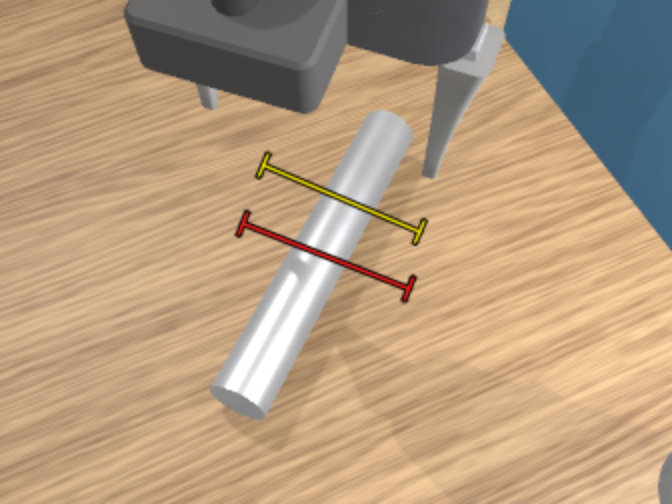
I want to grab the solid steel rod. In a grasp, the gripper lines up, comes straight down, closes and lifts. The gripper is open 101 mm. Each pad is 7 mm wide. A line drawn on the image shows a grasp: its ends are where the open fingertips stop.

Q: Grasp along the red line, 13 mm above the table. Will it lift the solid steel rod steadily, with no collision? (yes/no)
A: yes
